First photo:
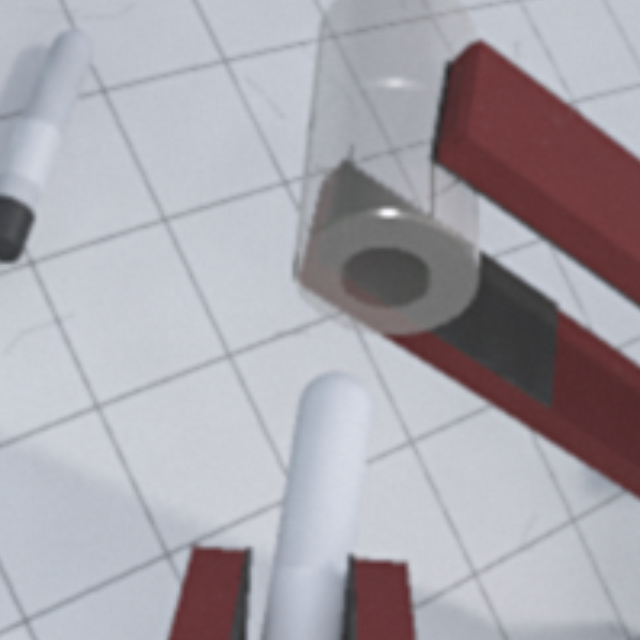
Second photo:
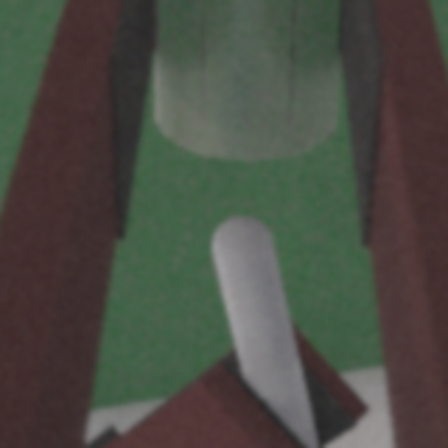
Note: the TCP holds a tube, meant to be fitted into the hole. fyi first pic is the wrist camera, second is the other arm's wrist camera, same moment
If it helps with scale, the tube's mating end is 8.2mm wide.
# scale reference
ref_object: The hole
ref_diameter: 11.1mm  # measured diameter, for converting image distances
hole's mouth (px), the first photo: (385, 278)
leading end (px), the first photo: (340, 376)
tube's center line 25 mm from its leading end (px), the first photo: (308, 592)
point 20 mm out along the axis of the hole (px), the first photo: (379, 412)
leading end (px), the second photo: (237, 220)
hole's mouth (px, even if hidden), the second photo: (246, 119)
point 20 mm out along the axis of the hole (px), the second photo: (243, 254)
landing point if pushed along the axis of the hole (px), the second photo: (239, 98)
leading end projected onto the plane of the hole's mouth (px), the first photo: (349, 252)
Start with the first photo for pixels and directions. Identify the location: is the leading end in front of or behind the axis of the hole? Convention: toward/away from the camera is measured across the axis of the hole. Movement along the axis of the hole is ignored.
in front
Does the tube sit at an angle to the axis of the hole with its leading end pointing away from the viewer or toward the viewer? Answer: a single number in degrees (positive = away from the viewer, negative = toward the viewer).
-12
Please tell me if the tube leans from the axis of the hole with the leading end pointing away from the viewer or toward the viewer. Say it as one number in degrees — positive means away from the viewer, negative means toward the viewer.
-12
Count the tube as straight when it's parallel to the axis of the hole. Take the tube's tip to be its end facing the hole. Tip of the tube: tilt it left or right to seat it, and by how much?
Left by 4°
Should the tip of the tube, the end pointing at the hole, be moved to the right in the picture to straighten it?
No
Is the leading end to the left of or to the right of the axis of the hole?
left
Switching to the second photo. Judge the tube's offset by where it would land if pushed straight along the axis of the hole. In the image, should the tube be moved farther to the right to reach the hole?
Yes
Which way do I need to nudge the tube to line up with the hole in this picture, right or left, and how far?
Right, 0.9 mm
